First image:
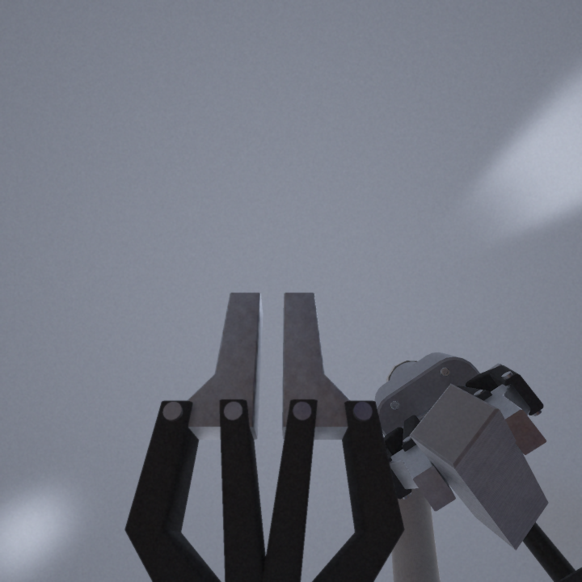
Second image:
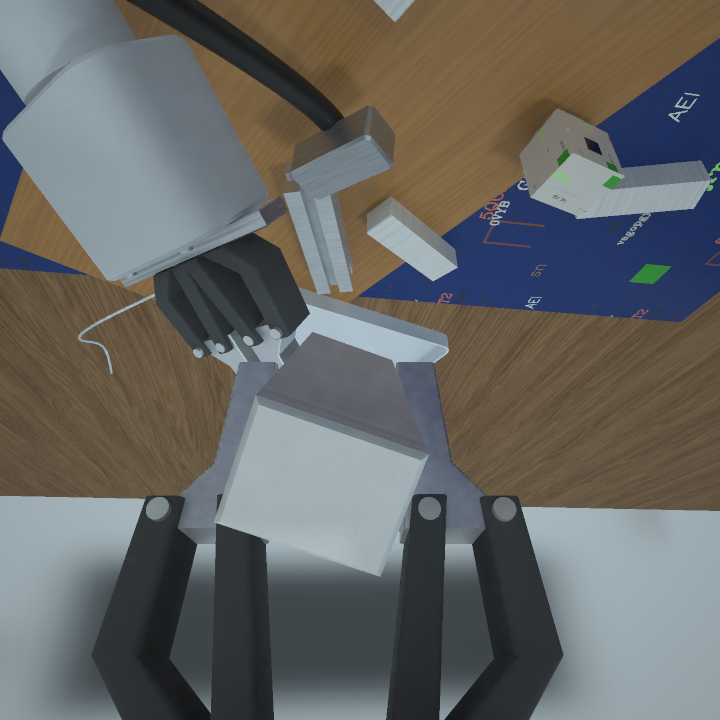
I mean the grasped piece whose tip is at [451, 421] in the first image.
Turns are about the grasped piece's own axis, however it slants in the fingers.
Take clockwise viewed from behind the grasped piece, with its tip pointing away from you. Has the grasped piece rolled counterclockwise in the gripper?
no
